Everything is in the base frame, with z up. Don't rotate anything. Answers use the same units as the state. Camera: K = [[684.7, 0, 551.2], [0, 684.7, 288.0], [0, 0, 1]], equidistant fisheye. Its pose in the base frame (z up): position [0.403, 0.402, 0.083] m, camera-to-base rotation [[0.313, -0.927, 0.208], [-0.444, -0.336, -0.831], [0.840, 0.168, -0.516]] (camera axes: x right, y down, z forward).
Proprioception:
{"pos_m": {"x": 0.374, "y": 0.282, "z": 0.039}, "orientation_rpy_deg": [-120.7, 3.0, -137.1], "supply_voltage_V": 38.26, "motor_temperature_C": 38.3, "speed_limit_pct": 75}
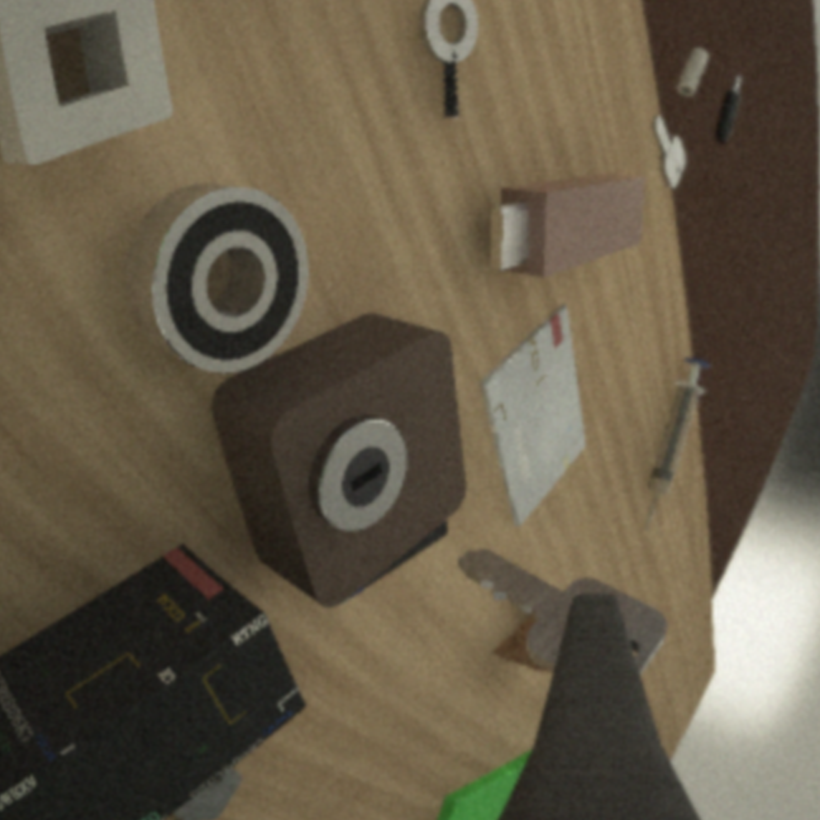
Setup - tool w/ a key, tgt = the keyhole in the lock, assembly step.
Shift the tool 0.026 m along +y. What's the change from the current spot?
{"x": 0.000, "y": 0.026, "z": 0.000}
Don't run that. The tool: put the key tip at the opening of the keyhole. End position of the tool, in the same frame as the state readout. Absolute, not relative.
{"x": 0.380, "y": 0.279, "z": 0.006}
